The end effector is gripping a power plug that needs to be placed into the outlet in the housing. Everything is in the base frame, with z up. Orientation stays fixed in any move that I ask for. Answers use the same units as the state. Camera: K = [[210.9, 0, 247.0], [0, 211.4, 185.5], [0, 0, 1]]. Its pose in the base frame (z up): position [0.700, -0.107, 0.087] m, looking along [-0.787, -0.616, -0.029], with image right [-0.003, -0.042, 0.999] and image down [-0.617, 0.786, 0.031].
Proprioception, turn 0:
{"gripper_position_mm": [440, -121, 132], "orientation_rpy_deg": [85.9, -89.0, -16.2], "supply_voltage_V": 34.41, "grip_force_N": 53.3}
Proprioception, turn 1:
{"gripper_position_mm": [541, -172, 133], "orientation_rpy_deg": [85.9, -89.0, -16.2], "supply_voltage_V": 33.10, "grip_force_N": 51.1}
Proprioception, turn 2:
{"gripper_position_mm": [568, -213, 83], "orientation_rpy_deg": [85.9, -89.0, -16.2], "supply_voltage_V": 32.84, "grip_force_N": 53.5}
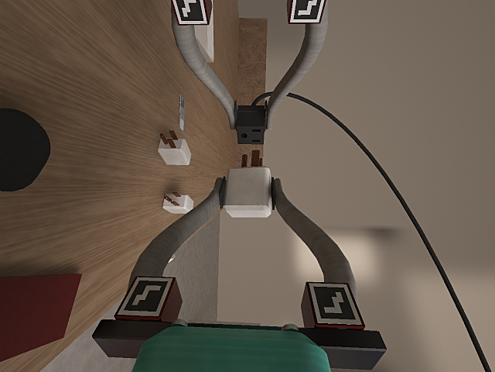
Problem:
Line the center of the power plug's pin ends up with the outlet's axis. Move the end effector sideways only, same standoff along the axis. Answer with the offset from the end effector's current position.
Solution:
[3, 0, -1]
